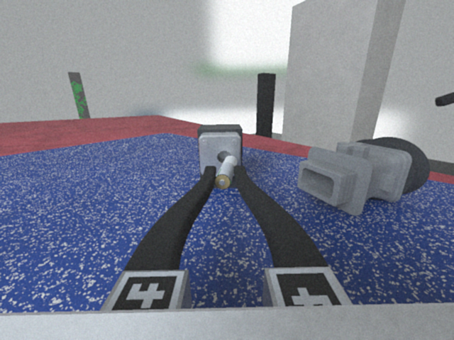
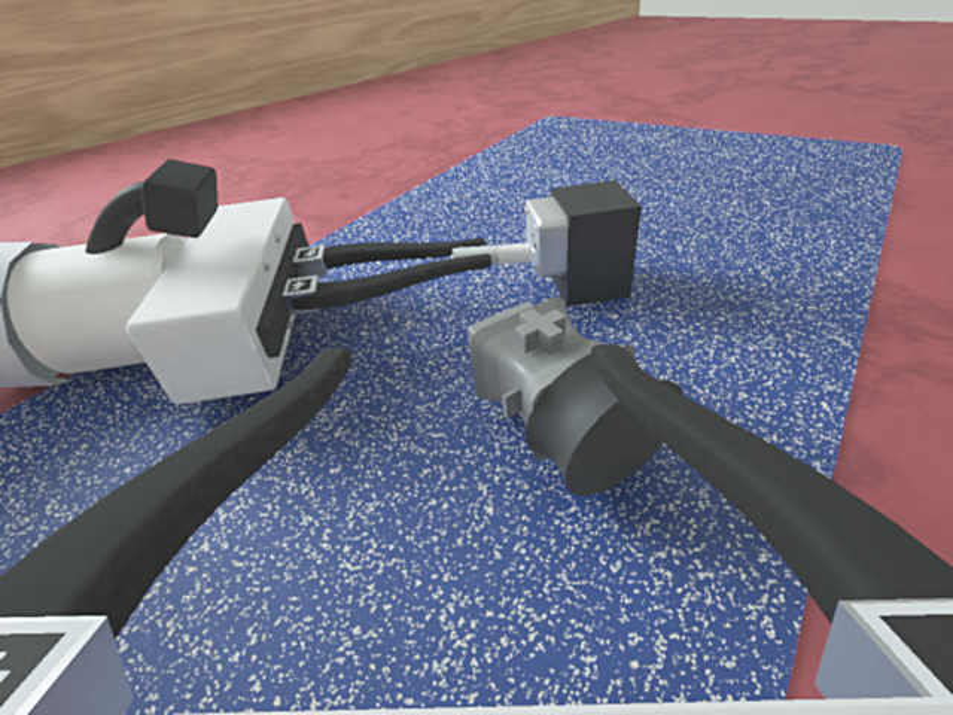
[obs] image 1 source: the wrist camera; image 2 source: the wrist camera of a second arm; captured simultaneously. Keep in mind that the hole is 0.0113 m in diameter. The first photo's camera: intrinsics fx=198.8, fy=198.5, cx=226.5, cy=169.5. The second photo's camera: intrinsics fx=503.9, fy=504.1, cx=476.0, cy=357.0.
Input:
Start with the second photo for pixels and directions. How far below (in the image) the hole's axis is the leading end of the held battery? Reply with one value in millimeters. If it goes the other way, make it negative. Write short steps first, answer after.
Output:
Tip at (530, 253), hole at (533, 243)
Gap along the axis ≈ 3.2 mm
Pushed straight in, it lands at (535, 252)
Its miss has a component of 9.4 px down in the image
Scale that way ≈ 1.78 px/mm
Offset = 9.4 / 1.78 = 5.3 mm
=> +5.3
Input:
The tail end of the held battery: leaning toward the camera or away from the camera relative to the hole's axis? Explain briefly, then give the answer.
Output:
If it were straight, the held battery would be seen about 79° from end-on
It's seen about 87° from end-on
Its tail end leans 87 - 79 = 8° away from the camera, so its tip points toward the camera
=> Away
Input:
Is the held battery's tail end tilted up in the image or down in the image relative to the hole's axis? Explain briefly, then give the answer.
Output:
Tip at (530, 253)
30 mm back along its center line: (477, 256)
If it were straight, that would be at (478, 260)
The difference has a component of 4.0 px up in the image
At about 1.79 px/mm, that's 4.0 / 1.79 = 2.2 mm
Its tail end leans asin(2.2 / 30) = 4° that way, so its tip points down in the image
=> Up
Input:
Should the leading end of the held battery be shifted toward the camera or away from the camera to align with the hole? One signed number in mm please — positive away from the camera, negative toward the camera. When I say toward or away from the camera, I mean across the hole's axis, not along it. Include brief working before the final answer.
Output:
The second photo: tip at (530, 253), hole at (533, 243)
The first photo: tip at (230, 161), hole at (223, 157)
Let g be the gap along the axis, d the offset away from the second photo's camera, and s the offset downward in the second photo
s ≈ 5.3 mm
In the second photo it looks 2.4 mm out along the axis: 0.98 g + 0.19 d = 2.4
In the first photo it looks 5.8 mm across the axis (right is positive): -0.88 d + 0.48 s = 5.8
Solving: g = 3.2 mm, d = -3.7 mm
=> +3.7
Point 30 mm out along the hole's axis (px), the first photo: (224, 169)
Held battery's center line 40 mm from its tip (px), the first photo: (223, 179)
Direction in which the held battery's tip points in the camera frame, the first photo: [0.14, -0.33, 0.93]
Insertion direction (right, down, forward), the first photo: [-0.01, -0.34, 0.94]
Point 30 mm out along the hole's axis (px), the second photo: (482, 250)
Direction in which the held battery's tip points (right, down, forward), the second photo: [1.00, -0.05, -0.07]
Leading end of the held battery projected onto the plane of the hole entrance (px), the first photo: (230, 160)
